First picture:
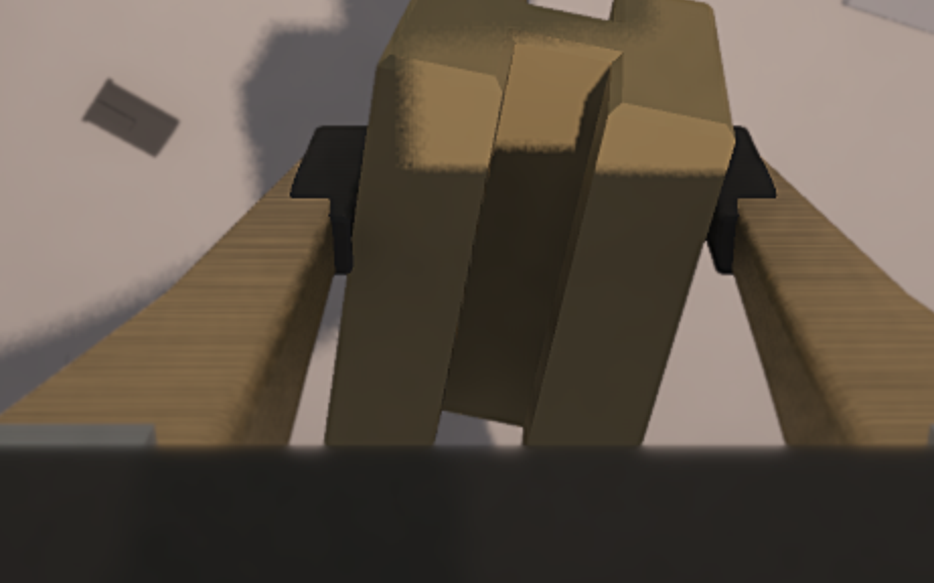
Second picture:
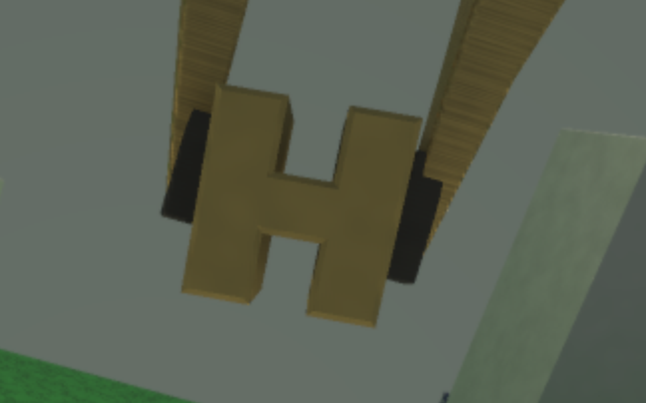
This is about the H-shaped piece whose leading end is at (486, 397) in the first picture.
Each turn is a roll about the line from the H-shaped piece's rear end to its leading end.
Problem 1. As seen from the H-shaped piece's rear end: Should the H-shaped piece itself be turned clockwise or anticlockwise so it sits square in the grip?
Anticlockwise
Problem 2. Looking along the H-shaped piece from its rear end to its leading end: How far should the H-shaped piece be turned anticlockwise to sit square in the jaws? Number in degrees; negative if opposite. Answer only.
5.5
